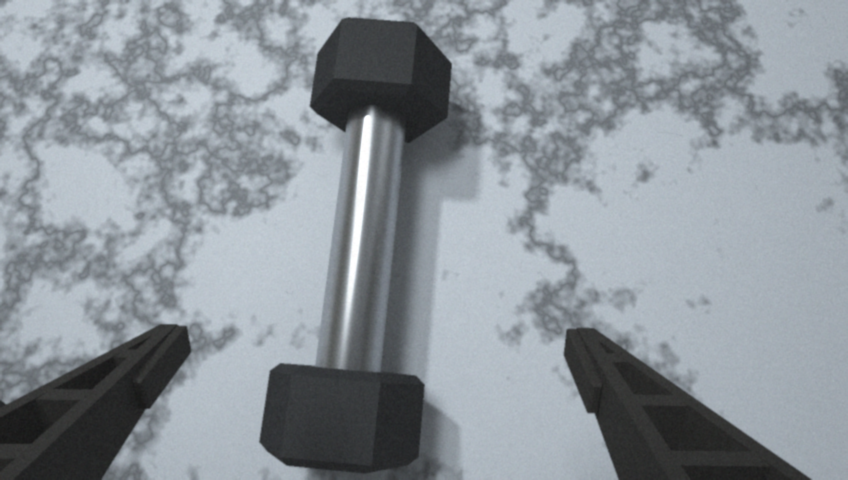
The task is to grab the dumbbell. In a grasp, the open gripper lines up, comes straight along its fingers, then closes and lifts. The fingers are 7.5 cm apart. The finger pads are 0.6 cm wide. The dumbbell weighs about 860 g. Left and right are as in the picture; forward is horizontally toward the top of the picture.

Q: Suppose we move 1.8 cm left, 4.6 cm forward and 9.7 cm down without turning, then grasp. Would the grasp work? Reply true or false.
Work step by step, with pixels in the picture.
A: Open fingertips: (261, 233) and (450, 235)
Their height above the table: 2.1 cm
Way in: clear.
The fingers overlap it by 2.1 cm from their tips.
Width at the pads: 2.4 cm
Once gripped, the pads press on it about 5° from head-on.
Weight: about 860 g
Center of mass: (363, 237)
The pads can hold that.
Answer: true

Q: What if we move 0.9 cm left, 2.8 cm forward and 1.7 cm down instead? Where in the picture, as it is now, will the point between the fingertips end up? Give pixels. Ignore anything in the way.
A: (348, 227)

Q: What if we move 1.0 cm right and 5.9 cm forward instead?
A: (427, 72)
